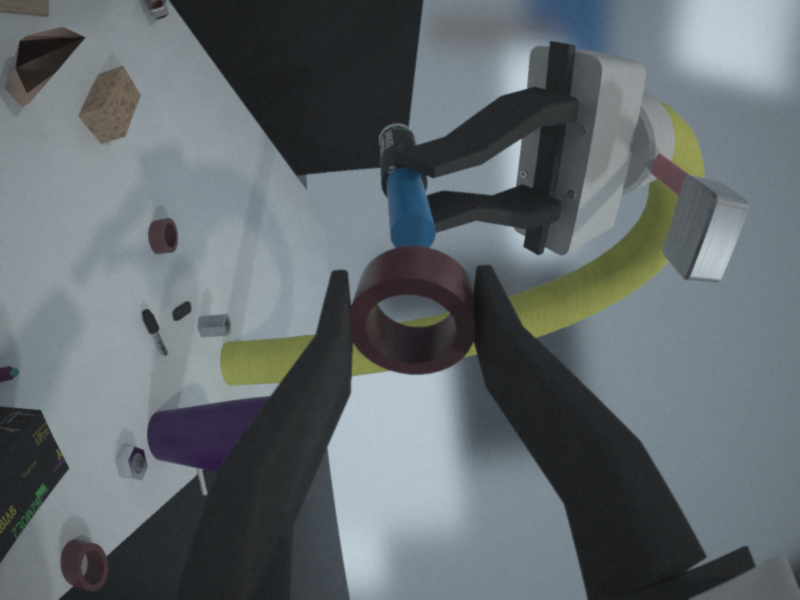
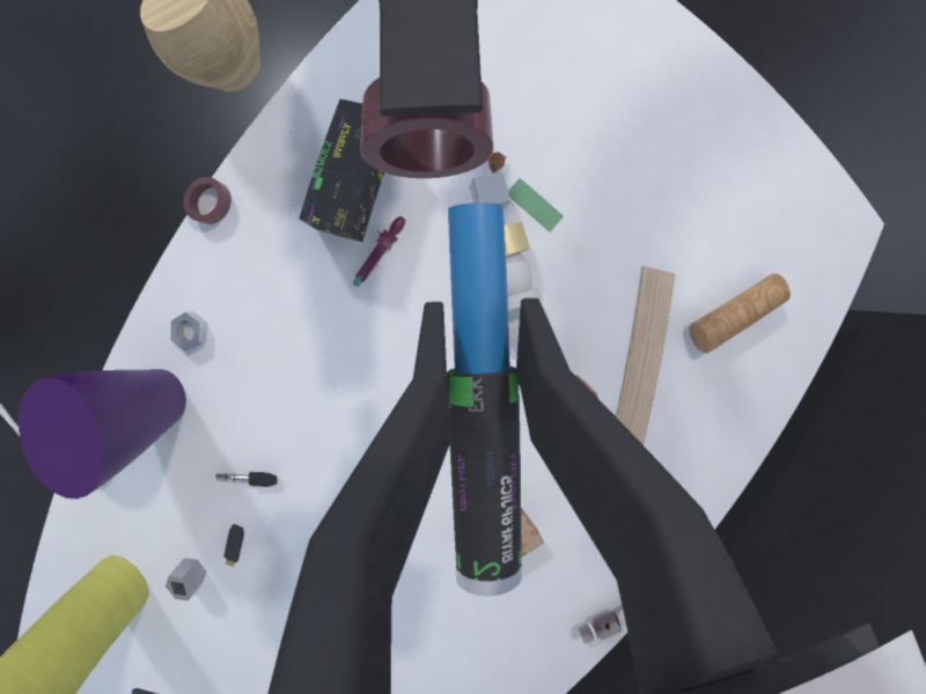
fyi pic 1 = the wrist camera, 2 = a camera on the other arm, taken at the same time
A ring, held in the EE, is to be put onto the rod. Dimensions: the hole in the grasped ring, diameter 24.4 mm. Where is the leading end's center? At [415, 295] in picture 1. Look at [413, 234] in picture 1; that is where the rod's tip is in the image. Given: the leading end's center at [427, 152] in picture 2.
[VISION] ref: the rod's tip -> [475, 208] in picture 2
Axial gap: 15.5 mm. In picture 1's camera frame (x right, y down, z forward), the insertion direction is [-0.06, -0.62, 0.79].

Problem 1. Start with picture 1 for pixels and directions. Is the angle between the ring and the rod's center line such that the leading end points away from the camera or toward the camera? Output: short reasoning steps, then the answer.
If it were straight, the ring would be seen about 38° from end-on
It's seen about 37° from end-on
Its back end leans 38 - 37 = 1° toward the camera, so its leading end points away from the camera
Answer: Away
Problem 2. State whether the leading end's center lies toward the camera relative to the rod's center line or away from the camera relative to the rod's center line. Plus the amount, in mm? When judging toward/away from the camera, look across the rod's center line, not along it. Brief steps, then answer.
Picture 1: leading end at [415, 295], rod at [413, 234]
Picture 2: leading end at [427, 152], rod at [475, 208]
Let g be the gap along the axis, d the offset away from picture 1's camera, and s the offset to the right in picture 1
s ≈ -2.0 mm
In picture 1 it looks 17.7 mm out along the axis: 0.5 g + 0.87 d + 0.01 s = 17.7
In picture 2 it looks 15.3 mm out along the axis: 0.98 g + 0.04 d + 0.19 s = 15.3
Solving: g = 15.5 mm, d = 11.4 mm
Answer: Away, 11.4 mm
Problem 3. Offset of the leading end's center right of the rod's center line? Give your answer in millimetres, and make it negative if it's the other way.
-2.0
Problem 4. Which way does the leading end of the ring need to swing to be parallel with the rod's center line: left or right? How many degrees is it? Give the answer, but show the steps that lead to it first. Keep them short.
Leading end at [415, 295]
10 mm back along its center line: [412, 317]
If it were straight, that would be at [418, 317]
The difference has a component of 5.9 px left
At about 3.62 px/mm, that's 5.9 / 3.62 = 1.6 mm
Its back end leans asin(1.6 / 10) = 9° that way, so its leading end points right
Answer: Left, 9 deg
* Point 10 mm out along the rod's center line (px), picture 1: [415, 251]
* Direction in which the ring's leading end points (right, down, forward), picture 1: [0.11, -0.61, 0.79]
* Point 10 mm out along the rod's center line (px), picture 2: [474, 170]
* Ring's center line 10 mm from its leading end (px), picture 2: [426, 119]
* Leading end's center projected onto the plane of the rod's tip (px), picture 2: [429, 210]
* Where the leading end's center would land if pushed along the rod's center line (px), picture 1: [411, 266]
